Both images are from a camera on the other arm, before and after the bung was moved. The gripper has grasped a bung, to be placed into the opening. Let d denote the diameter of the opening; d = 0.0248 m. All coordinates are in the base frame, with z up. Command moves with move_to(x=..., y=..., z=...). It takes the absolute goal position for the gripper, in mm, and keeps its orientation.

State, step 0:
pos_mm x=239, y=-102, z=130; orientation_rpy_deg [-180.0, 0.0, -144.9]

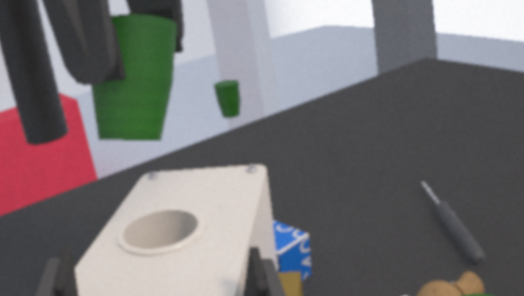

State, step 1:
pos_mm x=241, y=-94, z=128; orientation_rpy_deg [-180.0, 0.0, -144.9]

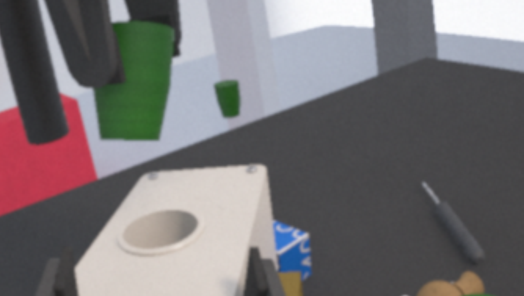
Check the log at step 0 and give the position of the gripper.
x=239, y=-102, z=130
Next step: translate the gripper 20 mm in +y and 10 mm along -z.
move_to(x=241, y=-74, z=118)
